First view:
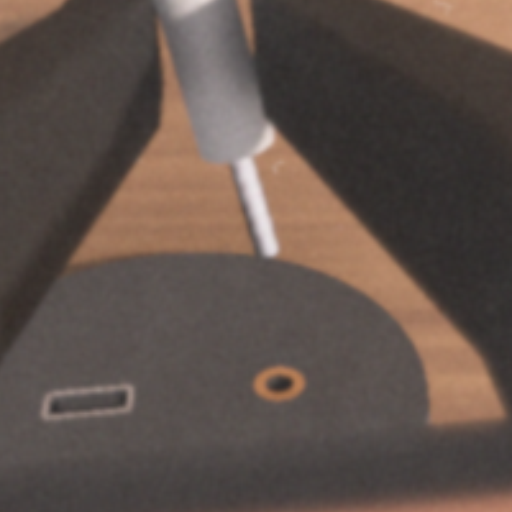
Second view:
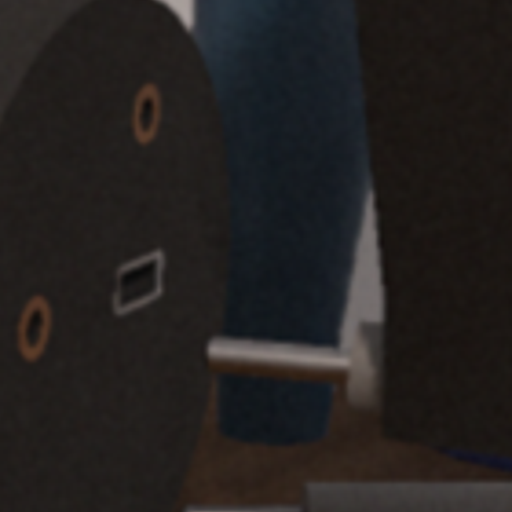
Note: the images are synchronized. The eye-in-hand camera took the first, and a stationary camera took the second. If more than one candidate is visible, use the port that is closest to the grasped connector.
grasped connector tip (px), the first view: (268,253)
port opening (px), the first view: (279,383)
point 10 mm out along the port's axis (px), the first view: (274,327)
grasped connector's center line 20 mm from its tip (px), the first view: (233,131)
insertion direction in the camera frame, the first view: [0.08, 0.95, 0.29]
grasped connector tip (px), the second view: (206,354)
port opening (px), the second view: (34,328)
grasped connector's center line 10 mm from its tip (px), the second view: (290,361)
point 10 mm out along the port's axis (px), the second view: (110,338)
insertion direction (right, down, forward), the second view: [-0.94, -0.07, 0.33]
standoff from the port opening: 22.5 mm
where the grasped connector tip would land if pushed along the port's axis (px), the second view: (34,330)
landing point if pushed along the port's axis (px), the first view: (279,382)
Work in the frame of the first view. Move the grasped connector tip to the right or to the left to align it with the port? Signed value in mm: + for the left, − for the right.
0.0
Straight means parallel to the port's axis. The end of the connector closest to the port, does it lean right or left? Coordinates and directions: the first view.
It leans right.
